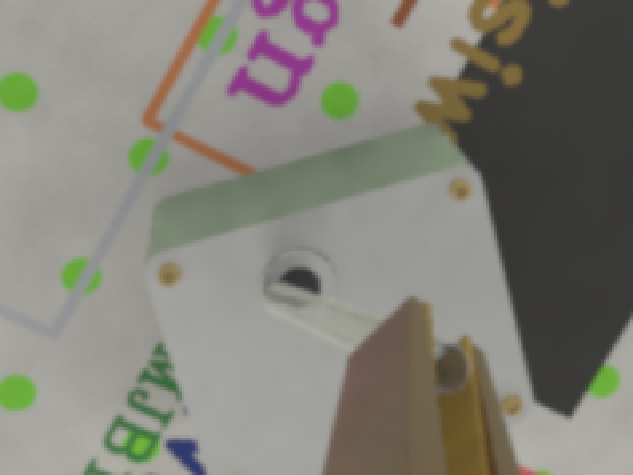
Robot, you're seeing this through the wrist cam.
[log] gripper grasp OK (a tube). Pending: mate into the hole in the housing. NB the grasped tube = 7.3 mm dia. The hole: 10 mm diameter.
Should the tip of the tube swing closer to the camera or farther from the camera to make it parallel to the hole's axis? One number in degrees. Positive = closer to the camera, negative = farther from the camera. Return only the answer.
+15.0
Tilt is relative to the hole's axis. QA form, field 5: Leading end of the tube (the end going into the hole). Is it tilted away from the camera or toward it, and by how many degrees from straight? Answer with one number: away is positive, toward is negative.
15.0°
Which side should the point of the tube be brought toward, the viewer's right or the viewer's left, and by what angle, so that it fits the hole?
The viewer's right, 13.5°
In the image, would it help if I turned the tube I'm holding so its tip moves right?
Yes
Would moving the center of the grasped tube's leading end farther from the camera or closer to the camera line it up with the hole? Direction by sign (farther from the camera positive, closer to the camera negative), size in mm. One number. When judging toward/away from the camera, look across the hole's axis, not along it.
-0.8
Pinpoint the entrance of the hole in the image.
(299, 287)
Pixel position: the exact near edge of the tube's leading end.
(274, 283)
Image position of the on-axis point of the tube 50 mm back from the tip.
(346, 326)
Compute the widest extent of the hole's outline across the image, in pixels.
44 px
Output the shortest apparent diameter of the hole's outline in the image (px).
41 px
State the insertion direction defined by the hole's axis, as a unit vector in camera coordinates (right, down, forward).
[-0.16, -0.18, 0.97]
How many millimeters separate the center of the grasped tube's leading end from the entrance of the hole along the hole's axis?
1.9 mm
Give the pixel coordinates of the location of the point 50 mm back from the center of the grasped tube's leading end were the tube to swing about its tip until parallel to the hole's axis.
(296, 410)
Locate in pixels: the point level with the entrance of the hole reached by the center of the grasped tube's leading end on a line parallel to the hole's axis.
(278, 295)
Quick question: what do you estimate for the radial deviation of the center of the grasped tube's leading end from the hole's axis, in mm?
5.1 mm
